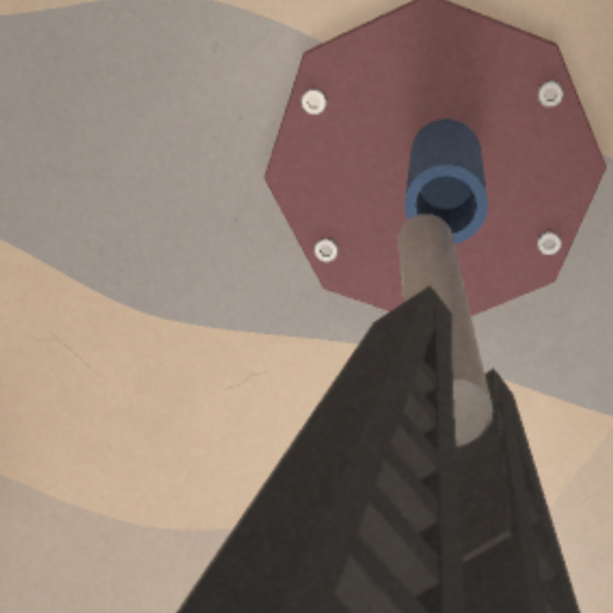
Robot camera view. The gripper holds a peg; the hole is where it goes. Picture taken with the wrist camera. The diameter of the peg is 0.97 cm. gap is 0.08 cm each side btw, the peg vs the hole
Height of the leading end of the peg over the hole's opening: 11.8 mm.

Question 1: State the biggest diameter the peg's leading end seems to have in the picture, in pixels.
48

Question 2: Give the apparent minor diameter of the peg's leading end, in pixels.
44

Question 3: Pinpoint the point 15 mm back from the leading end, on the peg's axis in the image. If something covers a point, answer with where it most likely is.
(430, 271)

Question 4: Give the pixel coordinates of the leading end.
(425, 239)

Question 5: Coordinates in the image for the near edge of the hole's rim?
(447, 176)

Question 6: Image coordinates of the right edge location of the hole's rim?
(476, 206)

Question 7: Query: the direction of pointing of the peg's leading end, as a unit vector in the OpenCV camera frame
[-0.07, -0.42, 0.90]

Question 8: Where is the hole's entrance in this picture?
(446, 205)

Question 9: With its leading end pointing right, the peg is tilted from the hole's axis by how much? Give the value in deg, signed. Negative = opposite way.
-4

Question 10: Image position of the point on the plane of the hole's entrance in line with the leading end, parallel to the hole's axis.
(426, 218)

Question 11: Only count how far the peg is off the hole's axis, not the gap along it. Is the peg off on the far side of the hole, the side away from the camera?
Yes

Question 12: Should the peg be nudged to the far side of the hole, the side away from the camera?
No
